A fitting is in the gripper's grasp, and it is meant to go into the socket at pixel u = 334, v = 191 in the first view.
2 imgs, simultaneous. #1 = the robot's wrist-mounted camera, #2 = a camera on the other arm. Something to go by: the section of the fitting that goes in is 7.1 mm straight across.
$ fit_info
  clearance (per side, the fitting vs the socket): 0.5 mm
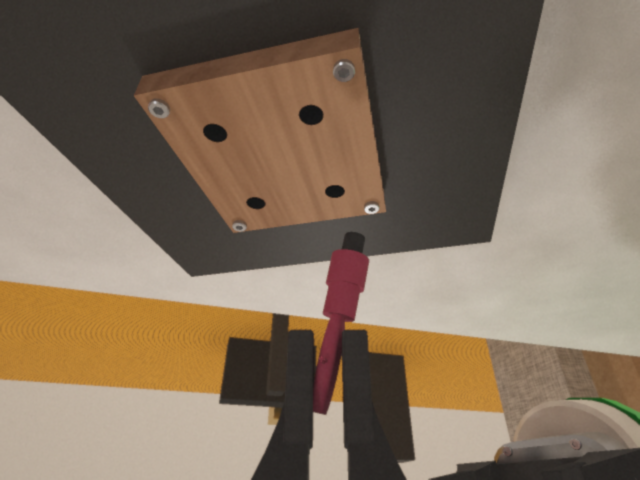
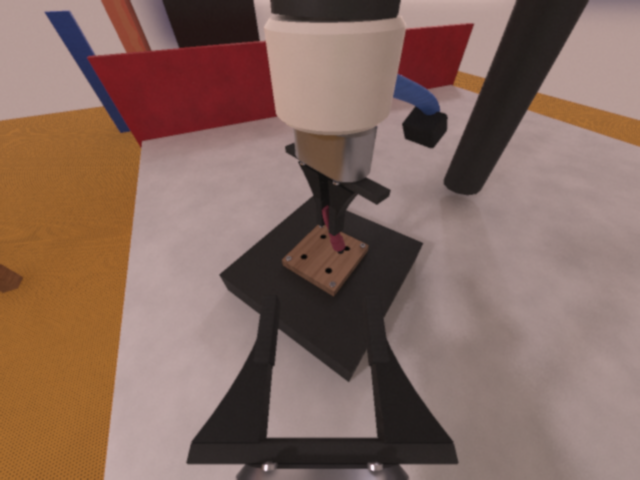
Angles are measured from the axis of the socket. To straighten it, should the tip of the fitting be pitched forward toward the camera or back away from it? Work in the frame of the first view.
The tip should be pitched back away from the camera.
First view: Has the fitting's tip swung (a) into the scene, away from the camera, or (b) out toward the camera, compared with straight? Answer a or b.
b
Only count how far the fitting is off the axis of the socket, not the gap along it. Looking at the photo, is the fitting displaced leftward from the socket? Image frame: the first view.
No
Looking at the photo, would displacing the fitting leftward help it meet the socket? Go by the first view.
Yes
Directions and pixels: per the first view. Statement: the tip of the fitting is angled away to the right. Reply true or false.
true
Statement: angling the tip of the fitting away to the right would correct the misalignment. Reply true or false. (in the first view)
false
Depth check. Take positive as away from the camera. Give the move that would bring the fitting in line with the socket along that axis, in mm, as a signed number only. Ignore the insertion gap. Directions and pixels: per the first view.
+10.0
